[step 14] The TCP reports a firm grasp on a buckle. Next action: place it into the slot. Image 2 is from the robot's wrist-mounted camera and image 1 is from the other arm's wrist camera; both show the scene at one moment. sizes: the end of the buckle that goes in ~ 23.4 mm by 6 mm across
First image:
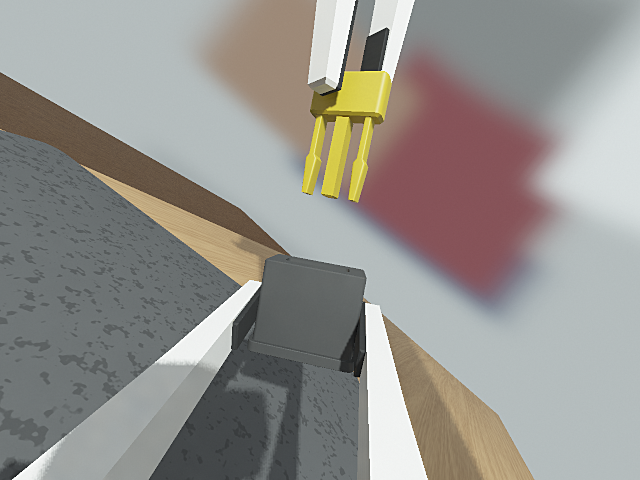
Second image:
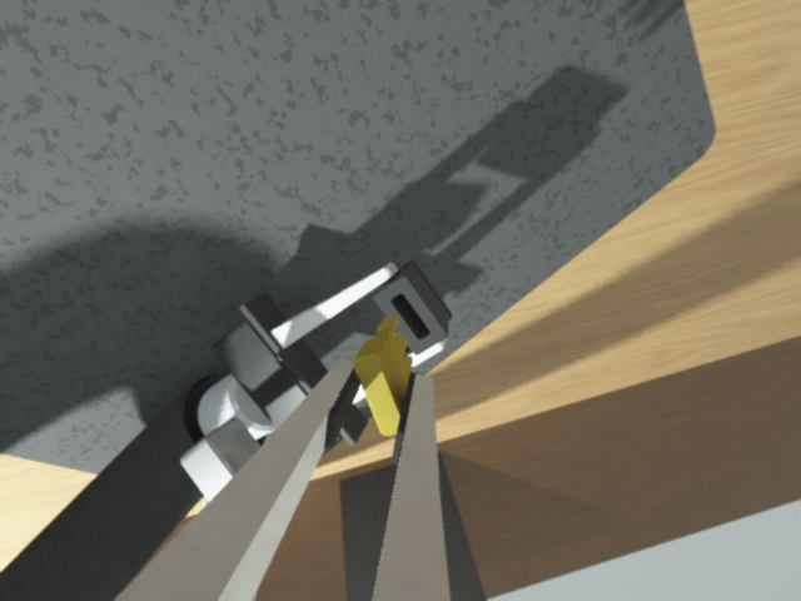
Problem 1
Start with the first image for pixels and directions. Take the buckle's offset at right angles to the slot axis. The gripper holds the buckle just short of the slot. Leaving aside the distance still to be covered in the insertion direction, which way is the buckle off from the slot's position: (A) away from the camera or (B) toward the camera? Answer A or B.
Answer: B

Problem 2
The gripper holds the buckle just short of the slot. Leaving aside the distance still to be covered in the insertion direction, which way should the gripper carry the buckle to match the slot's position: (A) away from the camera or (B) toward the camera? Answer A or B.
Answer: A

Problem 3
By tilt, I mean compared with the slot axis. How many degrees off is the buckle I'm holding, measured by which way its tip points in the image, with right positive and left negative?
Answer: -2°

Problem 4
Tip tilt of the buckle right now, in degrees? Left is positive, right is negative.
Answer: +2°

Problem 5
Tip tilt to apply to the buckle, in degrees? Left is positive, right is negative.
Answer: -2°
